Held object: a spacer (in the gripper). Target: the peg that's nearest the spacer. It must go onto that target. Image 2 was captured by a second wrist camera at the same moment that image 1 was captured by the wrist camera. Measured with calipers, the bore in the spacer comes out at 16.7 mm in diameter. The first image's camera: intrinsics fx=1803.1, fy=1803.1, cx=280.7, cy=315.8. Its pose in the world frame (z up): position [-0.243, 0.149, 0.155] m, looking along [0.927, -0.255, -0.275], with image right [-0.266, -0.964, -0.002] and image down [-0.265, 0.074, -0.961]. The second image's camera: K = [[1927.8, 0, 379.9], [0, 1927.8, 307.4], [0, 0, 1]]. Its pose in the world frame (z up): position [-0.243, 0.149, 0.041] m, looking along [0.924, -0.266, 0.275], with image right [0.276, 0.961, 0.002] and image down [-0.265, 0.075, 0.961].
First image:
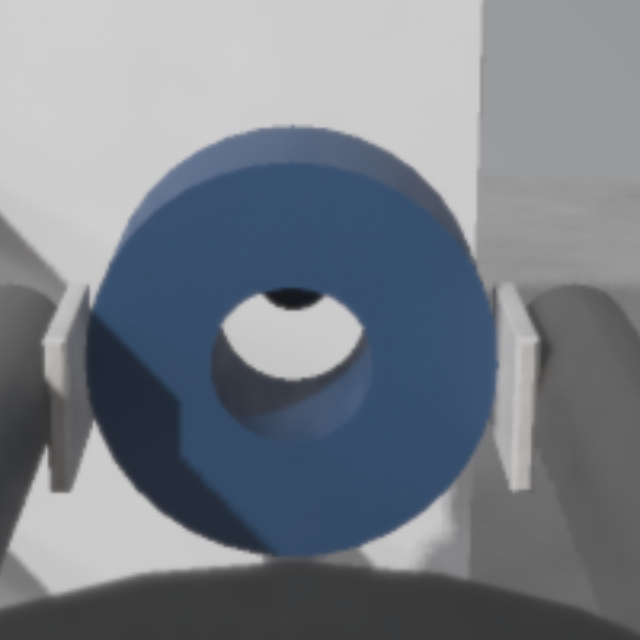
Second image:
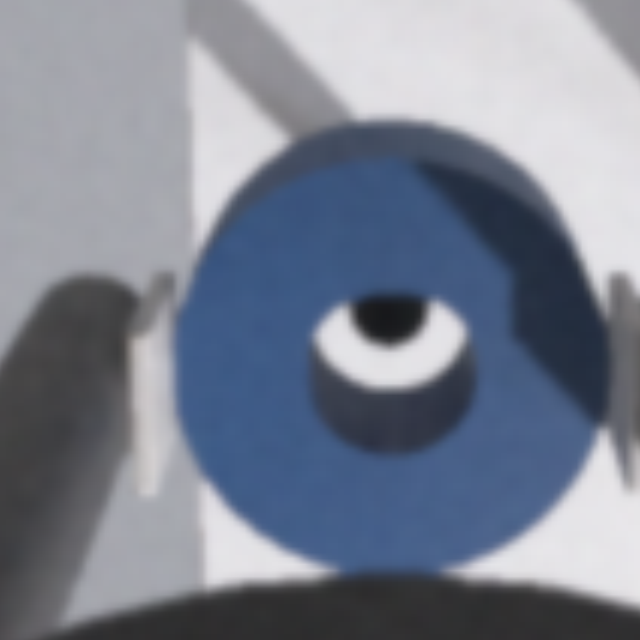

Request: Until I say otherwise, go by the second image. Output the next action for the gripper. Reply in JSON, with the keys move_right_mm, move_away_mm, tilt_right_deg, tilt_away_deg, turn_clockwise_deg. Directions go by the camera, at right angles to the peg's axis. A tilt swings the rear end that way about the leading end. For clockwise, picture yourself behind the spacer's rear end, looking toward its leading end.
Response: {"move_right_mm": -0.1, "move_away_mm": 2.1, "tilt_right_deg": 0, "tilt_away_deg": 0, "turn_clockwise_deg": 0}
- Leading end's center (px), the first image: [293, 309]
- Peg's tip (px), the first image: [293, 272]
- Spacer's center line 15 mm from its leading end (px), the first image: [291, 347]
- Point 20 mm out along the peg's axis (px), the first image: [293, 319]
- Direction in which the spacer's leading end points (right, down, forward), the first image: [0.01, -0.27, 0.96]
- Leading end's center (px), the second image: [389, 313]
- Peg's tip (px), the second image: [389, 309]
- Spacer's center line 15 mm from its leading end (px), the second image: [391, 354]
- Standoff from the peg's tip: 9 mm
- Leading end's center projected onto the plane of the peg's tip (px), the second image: [389, 291]
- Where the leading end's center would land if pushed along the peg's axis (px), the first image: [293, 289]
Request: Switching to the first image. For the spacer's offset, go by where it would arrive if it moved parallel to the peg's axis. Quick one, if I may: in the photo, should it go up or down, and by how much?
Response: Up, 2 mm
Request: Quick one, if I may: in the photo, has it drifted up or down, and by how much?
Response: Down, 2 mm
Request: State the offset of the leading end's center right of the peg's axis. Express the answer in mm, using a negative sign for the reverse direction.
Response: 0
